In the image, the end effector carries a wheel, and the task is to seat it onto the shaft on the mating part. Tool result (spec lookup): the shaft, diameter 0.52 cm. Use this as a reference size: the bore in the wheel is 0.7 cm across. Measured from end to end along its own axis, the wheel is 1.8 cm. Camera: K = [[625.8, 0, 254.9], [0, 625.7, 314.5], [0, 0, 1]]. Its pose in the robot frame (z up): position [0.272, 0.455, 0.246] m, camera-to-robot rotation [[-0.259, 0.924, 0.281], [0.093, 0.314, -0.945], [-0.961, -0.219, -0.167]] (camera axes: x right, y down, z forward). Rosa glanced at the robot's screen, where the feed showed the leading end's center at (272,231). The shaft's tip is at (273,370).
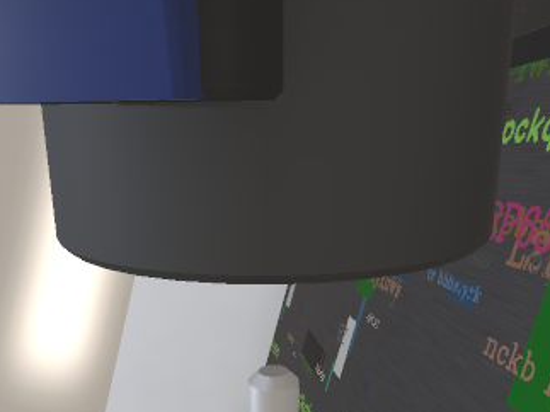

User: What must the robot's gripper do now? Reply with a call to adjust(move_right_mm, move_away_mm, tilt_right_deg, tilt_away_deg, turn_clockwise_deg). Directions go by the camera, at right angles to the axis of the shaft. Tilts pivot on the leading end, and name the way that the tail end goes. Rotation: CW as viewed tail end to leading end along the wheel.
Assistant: adjust(0.0, 0.0, 0, 0, 0)
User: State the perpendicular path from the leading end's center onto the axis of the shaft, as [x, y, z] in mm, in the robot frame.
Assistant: [0.0, 0.0, 0.0]
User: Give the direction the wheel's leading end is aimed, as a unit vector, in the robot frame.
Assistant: [0.96, 0.00, -0.28]
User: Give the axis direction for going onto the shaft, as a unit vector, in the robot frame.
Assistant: [0.96, 0.00, -0.28]
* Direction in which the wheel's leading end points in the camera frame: [0.02, 0.95, 0.32]
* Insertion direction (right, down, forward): [0.02, 0.95, 0.32]
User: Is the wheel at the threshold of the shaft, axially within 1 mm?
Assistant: No
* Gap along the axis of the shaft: 14 mm
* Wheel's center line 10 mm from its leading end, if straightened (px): (271,119)
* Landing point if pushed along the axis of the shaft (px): (273,370)
